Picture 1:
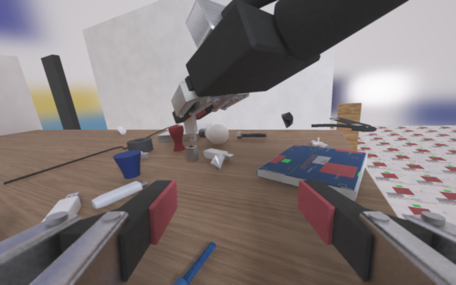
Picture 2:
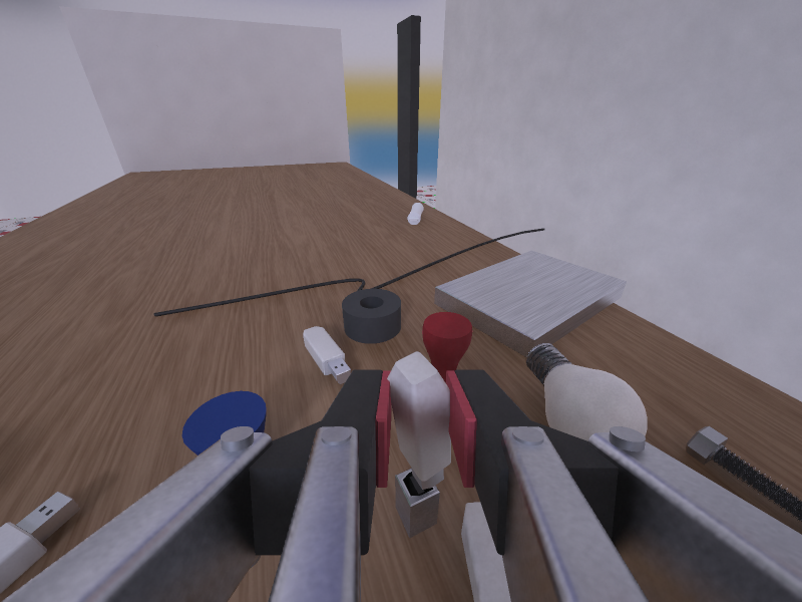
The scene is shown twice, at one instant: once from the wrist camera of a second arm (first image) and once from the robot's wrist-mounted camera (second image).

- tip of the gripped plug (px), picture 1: (193, 141)
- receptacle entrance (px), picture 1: (191, 146)
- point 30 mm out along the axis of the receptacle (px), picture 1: (188, 123)
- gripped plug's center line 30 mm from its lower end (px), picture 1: (189, 118)
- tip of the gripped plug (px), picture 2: (426, 475)
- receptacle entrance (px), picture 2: (417, 482)
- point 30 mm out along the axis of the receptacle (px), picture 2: (419, 419)
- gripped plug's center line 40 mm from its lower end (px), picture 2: (418, 392)
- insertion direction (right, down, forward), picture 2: [0.00, 0.87, 0.50]
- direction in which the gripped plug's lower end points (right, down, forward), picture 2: [0.10, 0.81, 0.57]
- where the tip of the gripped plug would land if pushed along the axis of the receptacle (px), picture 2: (426, 488)
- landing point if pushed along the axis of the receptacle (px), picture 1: (194, 146)
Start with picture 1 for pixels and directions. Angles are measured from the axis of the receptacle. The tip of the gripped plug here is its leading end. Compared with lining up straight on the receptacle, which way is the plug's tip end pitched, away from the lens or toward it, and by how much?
Away from the lens, 8°
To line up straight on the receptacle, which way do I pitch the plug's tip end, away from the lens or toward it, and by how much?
Toward the lens, 8°
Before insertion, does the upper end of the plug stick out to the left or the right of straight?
left
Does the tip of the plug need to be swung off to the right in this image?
No.
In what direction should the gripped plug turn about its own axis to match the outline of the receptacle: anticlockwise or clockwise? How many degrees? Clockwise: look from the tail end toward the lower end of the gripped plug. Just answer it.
clockwise, 5°
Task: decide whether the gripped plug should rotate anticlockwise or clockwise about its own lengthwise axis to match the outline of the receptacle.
clockwise
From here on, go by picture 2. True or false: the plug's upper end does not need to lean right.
false
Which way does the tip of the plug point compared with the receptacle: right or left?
Right
